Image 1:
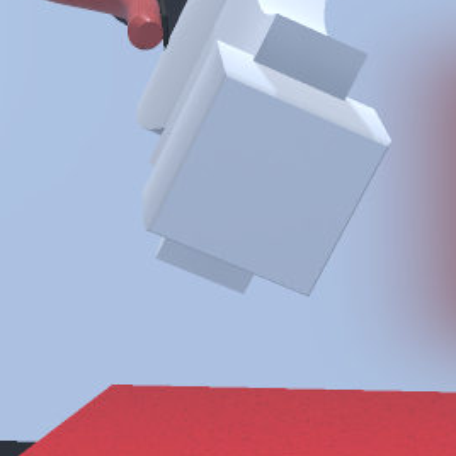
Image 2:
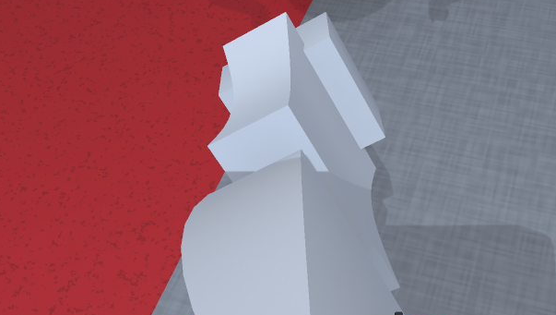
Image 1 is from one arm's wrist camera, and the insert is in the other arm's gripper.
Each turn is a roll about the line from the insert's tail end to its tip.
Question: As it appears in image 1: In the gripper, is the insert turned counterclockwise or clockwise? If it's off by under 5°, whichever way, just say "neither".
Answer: clockwise
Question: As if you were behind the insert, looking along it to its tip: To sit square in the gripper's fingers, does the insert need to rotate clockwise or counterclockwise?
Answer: clockwise
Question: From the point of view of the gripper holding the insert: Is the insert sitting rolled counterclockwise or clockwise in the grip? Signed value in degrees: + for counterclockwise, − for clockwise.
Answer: 29
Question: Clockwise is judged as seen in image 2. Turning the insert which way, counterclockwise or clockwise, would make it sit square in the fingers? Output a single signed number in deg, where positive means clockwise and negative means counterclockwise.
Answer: 29
